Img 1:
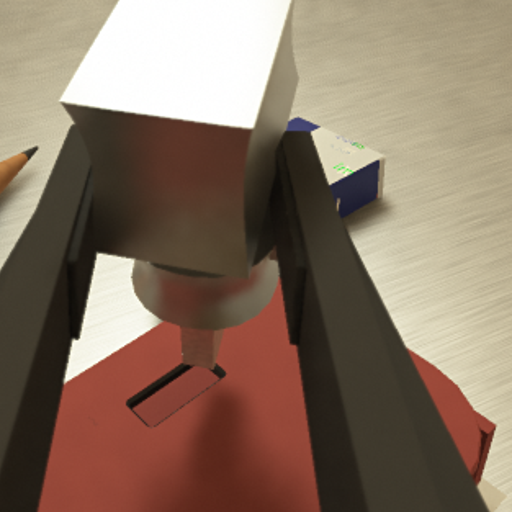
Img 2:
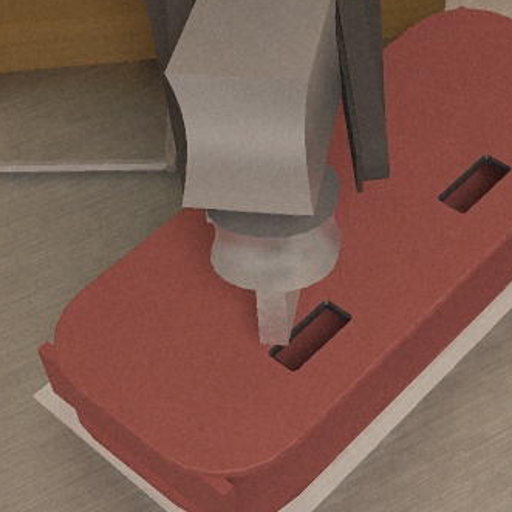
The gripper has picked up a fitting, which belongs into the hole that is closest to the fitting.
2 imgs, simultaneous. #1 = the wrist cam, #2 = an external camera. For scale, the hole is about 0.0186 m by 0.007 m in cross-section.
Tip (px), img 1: (209, 329)
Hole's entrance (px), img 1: (177, 387)
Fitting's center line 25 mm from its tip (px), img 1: (206, 241)
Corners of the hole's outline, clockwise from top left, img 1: (127, 402), (200, 353), (224, 373), (151, 425)
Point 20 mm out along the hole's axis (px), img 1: (176, 310)
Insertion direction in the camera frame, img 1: [-0.02, 0.86, 0.50]
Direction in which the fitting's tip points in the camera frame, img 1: [0.02, 0.77, 0.64]
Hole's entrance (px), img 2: (310, 335)
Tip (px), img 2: (281, 317)
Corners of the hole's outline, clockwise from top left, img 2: (270, 352), (326, 301), (350, 317), (294, 369)
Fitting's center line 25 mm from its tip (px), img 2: (274, 223)
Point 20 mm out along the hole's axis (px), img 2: (305, 276)
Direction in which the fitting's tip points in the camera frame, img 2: [0.01, 0.72, 0.69]
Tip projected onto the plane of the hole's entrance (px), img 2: (284, 351)
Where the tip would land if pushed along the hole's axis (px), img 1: (208, 373)

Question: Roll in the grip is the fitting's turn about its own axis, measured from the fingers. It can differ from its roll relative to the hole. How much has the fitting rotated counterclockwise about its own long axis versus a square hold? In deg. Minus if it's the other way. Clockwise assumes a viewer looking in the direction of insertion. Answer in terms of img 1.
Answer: -13

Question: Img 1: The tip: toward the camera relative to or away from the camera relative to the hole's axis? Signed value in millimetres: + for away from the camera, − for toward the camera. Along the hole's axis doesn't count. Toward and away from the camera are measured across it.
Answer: 3.6

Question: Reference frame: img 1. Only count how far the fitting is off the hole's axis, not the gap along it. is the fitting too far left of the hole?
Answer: no

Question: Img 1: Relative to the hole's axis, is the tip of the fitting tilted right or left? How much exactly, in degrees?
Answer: Right, 2°

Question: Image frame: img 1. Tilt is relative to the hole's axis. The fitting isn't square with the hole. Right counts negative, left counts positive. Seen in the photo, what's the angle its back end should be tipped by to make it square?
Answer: -2°

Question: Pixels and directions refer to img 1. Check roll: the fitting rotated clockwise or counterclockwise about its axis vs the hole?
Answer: Counterclockwise

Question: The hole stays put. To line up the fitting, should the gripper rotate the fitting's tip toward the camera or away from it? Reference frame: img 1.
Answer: Rotate the tip 10° toward the camera.

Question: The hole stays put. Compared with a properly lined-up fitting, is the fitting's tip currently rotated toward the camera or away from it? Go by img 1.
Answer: The tip is rotated 10° away from the camera.

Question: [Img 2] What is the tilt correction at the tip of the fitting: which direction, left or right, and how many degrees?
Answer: Right, 2°

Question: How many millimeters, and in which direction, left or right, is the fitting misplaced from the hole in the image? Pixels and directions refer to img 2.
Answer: 6.0 mm, left
